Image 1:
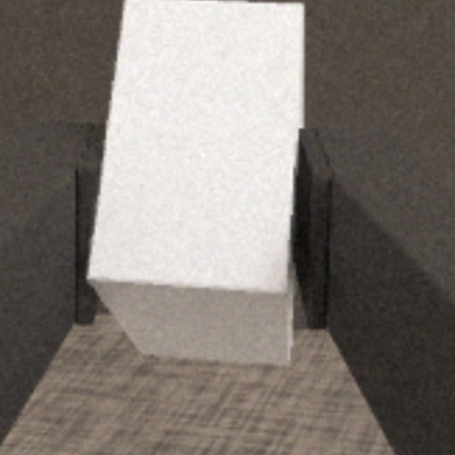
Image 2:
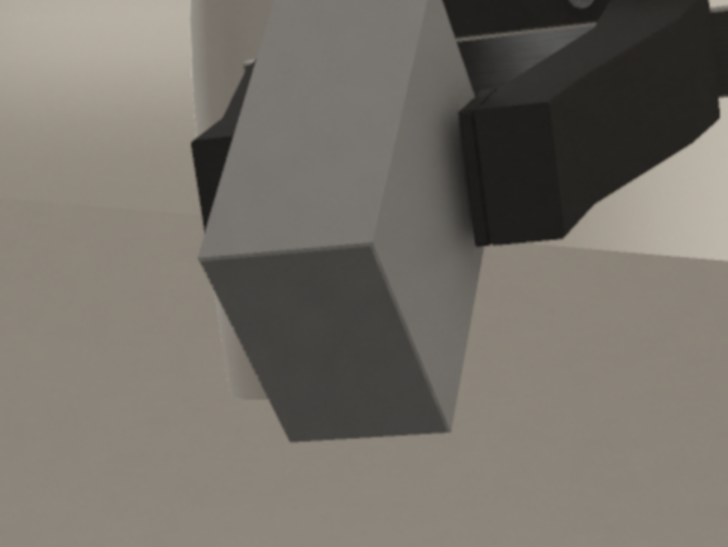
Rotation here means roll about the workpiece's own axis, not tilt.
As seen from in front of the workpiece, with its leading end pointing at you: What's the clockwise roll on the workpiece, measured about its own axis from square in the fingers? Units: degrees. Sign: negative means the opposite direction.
-4

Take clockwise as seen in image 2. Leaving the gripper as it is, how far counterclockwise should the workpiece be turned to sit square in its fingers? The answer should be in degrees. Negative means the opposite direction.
-4
